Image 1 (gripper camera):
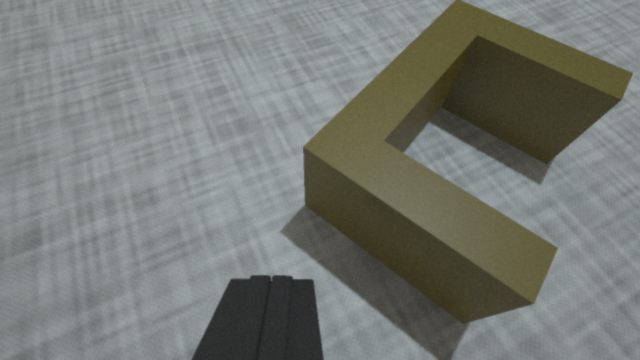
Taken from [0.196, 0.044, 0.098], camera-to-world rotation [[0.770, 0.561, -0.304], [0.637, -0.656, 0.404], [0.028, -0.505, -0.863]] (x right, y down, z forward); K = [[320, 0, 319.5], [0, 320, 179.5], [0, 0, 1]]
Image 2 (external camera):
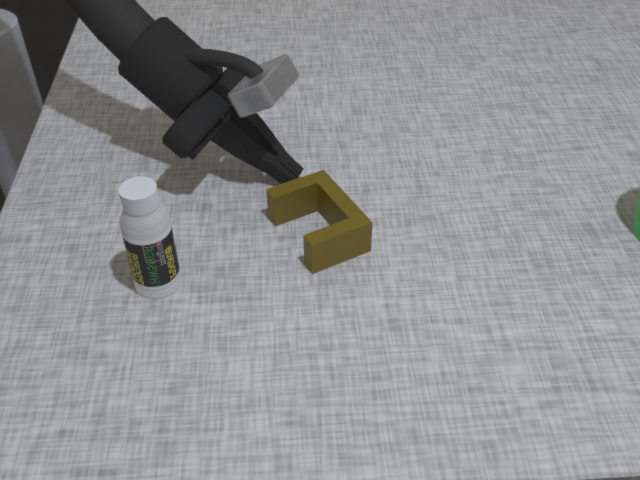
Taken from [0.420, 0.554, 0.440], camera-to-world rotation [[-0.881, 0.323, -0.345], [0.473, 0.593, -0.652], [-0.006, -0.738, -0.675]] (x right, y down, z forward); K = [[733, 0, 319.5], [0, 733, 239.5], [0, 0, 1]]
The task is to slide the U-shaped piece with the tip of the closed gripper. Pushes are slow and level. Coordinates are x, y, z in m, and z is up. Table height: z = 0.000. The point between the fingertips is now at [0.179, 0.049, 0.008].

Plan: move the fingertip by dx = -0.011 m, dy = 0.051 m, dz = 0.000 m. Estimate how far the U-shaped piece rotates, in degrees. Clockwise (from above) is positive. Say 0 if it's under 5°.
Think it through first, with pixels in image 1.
The push goes from [272, 301] to [353, 158].
In image 1, it goes mostly up.
The center of mass is at [439, 131]. Projected to the push's height, it's at [431, 147].
The push's line passes left of the center of mass.
Pushing up, left of the center of mass, turns it clockwise.
Answer: 12
